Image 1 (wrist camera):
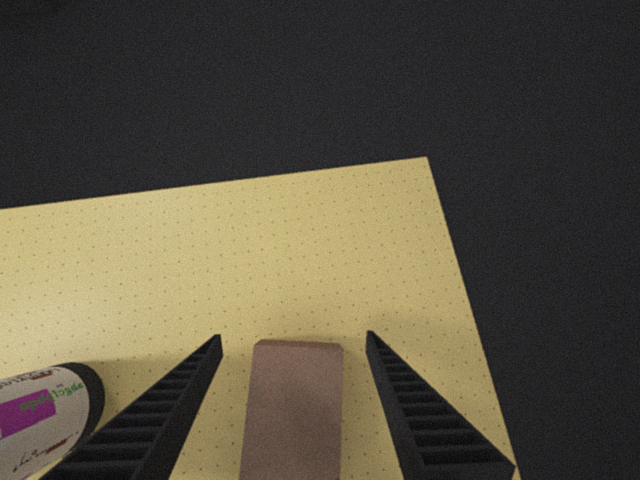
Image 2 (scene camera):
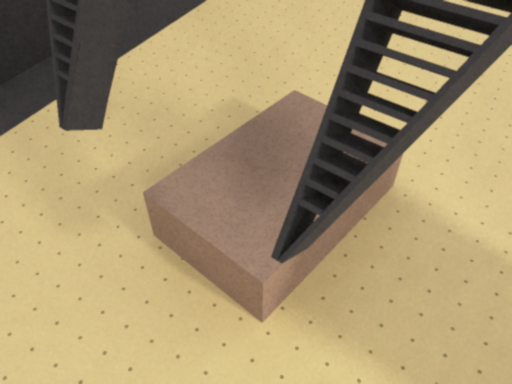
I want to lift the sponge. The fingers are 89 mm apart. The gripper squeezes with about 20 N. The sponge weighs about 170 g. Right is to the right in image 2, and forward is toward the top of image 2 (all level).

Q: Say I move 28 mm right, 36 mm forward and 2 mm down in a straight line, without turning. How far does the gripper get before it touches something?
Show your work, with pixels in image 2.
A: Path of the gripper's tip: (171, 182) to (259, 119)
Height above the table: 65 mm to 63 mm
Nothing is in the way.
Answer: All the way
